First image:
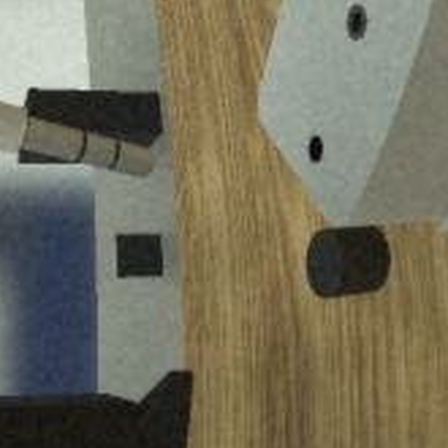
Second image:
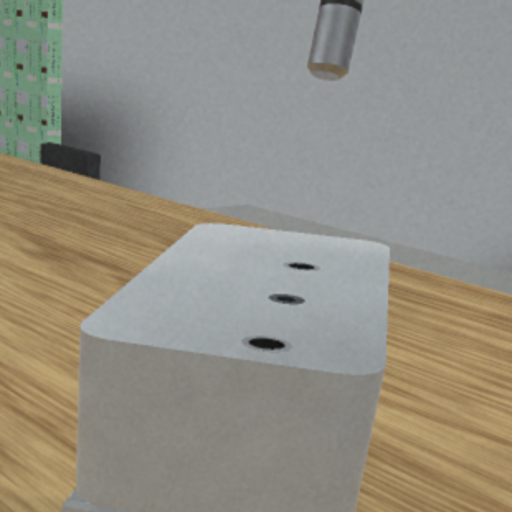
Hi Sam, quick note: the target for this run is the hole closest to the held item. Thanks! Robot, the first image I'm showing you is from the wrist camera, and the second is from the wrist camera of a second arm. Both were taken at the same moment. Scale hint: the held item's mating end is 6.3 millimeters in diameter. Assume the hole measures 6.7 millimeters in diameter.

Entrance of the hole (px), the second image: (266, 343)
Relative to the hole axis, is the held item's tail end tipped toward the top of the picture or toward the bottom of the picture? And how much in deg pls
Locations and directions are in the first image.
Up, 12°
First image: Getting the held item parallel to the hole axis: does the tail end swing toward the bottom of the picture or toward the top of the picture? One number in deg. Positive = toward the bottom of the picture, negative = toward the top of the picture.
12
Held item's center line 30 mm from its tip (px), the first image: (18, 131)
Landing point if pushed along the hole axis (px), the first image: (320, 163)
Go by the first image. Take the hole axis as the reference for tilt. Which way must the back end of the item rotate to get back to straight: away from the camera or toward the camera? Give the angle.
Away from the camera, 12°
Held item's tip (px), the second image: (326, 76)
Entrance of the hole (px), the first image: (315, 149)
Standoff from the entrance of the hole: 43.6 mm
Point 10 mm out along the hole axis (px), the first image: (281, 149)
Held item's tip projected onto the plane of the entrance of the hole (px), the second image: (285, 349)
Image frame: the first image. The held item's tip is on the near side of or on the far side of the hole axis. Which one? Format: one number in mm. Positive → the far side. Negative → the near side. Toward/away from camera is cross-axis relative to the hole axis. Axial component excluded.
-2.0
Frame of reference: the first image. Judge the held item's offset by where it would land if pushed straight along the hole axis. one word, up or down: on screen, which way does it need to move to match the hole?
up
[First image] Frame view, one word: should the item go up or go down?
up
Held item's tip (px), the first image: (149, 164)
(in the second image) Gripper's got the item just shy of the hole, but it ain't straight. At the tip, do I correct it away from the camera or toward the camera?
Away
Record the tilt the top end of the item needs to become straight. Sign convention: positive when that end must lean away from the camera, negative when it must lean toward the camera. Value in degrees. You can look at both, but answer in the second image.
-16°
